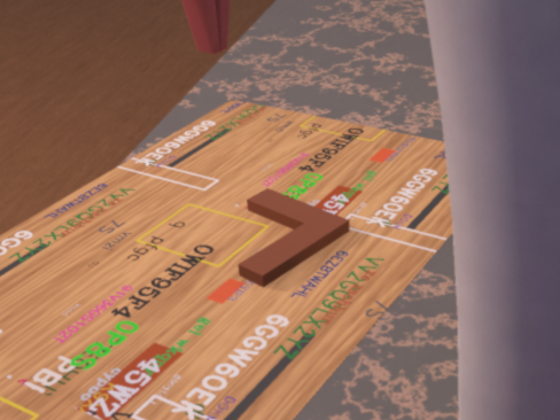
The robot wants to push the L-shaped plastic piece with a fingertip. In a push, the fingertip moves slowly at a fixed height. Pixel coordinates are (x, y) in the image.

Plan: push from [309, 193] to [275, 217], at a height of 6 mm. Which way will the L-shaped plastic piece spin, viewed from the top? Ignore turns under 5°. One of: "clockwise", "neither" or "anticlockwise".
anticlockwise
